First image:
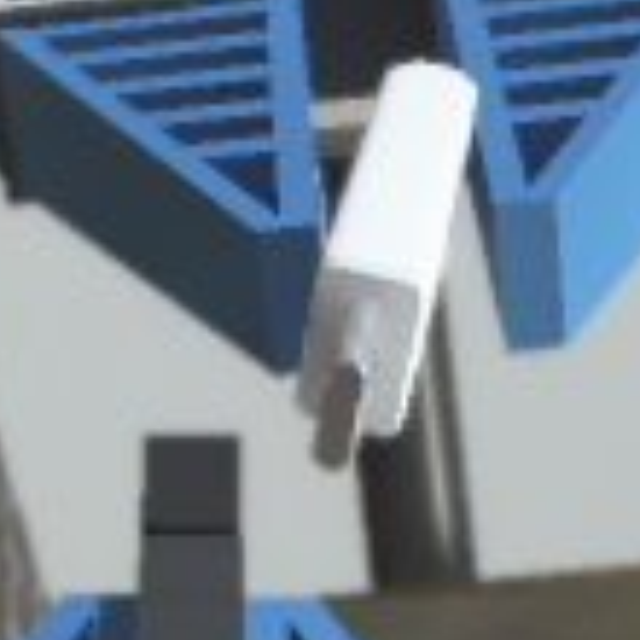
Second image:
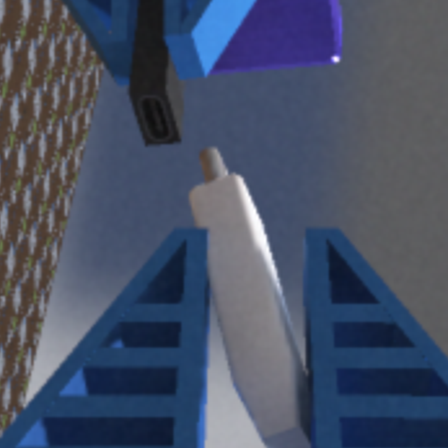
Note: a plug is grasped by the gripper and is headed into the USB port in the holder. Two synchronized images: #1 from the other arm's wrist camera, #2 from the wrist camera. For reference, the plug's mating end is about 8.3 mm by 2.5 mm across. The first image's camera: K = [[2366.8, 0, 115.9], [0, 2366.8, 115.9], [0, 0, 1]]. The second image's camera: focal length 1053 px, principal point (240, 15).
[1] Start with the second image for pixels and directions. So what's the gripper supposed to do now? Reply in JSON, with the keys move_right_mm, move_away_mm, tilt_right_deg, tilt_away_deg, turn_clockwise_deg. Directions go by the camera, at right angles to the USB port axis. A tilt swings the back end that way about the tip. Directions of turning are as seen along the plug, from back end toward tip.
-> {"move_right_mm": -8.3, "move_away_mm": 2.1, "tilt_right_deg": -12, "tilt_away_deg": 3, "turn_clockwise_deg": 7}

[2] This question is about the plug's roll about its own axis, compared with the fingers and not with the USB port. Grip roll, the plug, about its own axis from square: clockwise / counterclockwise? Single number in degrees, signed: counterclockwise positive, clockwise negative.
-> 15

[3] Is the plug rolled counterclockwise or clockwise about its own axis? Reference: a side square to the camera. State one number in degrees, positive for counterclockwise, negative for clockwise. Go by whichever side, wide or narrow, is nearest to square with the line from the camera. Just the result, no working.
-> 7
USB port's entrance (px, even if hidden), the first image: (191, 515)
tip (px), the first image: (338, 417)
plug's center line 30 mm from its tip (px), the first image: (412, 172)
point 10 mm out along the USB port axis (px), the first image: (192, 410)
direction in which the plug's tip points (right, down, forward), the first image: [-0.25, 0.46, -0.85]
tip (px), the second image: (214, 166)
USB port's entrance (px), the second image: (155, 118)
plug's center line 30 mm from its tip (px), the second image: (268, 368)
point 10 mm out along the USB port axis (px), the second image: (150, 174)
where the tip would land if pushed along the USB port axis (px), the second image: (216, 110)
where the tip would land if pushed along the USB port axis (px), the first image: (347, 522)
